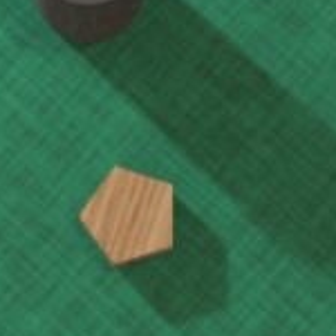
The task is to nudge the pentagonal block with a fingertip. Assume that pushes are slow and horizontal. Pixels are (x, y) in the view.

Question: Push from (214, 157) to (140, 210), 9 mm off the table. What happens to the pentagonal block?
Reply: It slides along with almost no turn.

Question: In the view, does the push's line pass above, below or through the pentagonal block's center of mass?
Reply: Through it

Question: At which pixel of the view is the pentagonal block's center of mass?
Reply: (130, 217)
